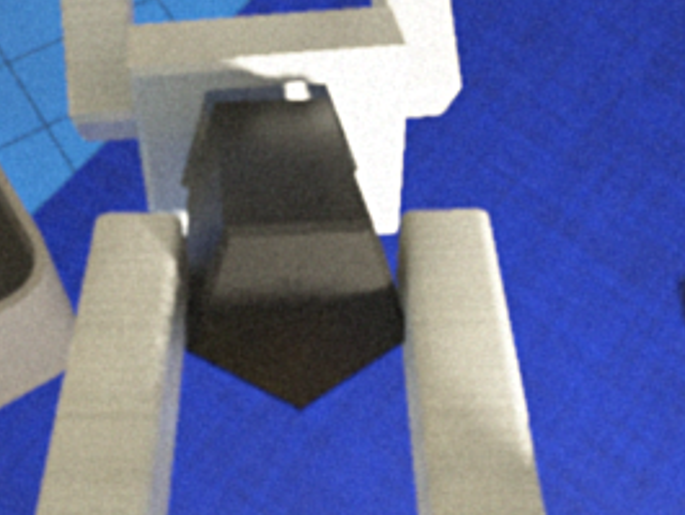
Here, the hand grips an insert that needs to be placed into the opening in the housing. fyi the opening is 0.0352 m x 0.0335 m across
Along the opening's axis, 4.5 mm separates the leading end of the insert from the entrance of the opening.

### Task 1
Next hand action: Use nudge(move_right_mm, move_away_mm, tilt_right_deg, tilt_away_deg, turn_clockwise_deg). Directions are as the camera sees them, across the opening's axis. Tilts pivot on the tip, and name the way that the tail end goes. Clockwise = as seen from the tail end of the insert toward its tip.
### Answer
nudge(0.0, -0.3, 0, 14, -2)
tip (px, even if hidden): [272, 168]
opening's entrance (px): [269, 153]
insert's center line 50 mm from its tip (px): [298, 305]
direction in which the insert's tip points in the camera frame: [-0.11, -0.47, 0.88]
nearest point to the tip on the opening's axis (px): [272, 167]
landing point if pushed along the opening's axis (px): [270, 154]
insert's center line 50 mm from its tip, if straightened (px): [306, 371]
